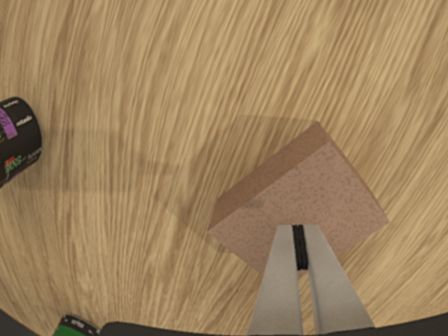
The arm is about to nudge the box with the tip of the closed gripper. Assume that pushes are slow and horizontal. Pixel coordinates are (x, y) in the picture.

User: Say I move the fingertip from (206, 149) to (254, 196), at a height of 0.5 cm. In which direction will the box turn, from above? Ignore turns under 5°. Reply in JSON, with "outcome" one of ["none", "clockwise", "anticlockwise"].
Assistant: {"outcome": "anticlockwise"}
